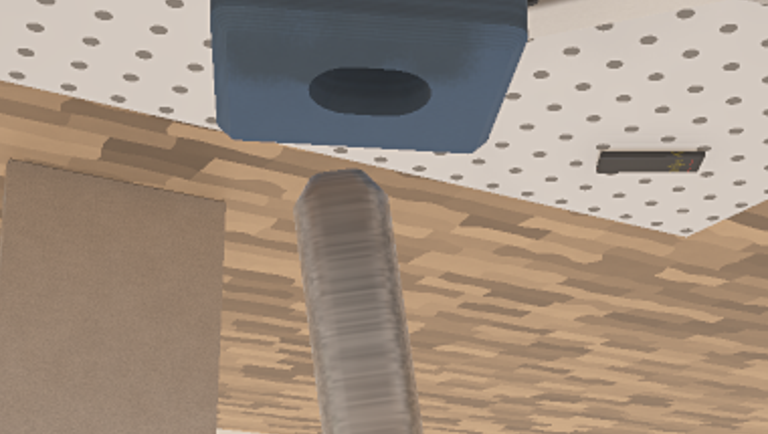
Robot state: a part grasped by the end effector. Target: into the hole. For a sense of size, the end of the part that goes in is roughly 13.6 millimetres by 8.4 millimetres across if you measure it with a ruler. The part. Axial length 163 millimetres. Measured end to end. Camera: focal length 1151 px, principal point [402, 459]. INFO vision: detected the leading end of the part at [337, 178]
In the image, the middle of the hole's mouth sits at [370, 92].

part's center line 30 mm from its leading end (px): [365, 381]
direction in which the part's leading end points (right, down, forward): [-0.14, -0.97, 0.19]
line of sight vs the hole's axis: 59°
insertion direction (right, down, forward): [0.00, -0.97, 0.22]
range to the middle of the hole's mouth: 17.9 cm

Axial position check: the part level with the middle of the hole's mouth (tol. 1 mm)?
no
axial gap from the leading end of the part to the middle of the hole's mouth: 15.9 mm
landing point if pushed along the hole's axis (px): [338, 76]
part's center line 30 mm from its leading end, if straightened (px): [334, 381]

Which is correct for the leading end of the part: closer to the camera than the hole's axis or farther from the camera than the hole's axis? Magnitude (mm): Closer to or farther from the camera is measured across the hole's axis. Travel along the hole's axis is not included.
closer, 4.2 mm

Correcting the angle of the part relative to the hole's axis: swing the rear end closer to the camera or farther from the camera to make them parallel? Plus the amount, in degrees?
closer, 1°

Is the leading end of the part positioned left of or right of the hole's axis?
left

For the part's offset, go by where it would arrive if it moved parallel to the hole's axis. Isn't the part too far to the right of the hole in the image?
No

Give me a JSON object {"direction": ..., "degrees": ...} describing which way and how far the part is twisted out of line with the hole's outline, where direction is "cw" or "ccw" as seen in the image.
{"direction": "ccw", "degrees": 7}

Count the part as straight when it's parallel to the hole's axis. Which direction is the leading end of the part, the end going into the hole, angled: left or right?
left
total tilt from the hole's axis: 8°
